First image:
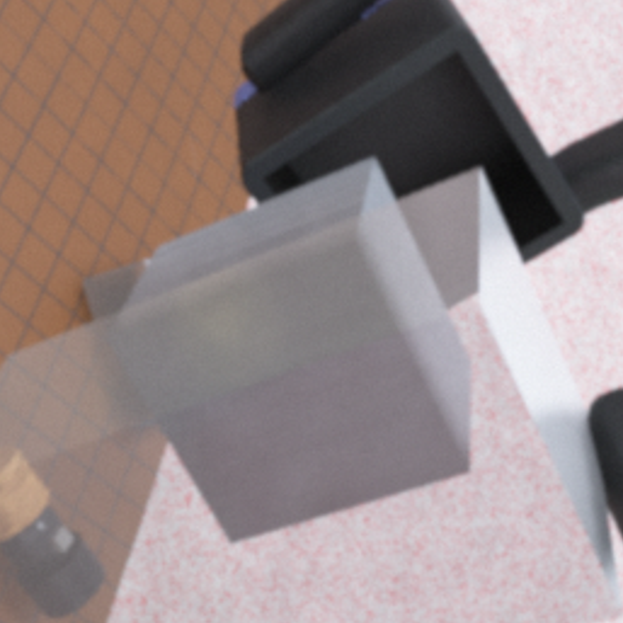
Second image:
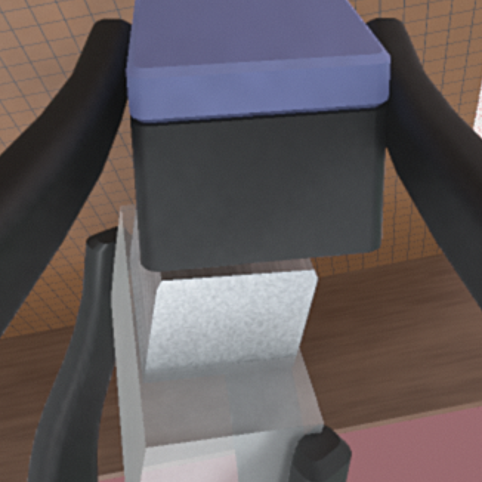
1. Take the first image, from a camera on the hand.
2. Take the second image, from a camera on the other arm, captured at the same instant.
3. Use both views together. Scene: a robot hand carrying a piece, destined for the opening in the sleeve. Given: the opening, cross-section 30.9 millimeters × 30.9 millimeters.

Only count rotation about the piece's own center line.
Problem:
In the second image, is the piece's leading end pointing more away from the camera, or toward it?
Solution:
Toward

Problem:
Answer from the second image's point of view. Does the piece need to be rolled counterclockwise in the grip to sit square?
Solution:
Yes

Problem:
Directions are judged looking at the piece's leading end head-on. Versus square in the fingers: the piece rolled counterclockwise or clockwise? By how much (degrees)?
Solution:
Clockwise, 27°

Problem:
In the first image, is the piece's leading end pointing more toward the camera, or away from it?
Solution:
Away
